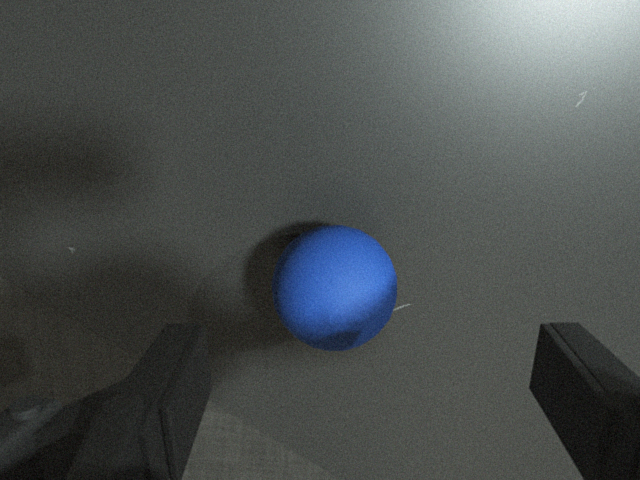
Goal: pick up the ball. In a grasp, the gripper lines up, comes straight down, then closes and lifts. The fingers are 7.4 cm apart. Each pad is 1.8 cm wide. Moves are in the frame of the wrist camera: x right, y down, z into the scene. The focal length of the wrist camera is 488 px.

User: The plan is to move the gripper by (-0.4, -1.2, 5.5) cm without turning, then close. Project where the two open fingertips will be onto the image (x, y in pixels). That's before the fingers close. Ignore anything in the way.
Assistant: (232, 282) and (450, 282)

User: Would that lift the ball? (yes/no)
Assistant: yes
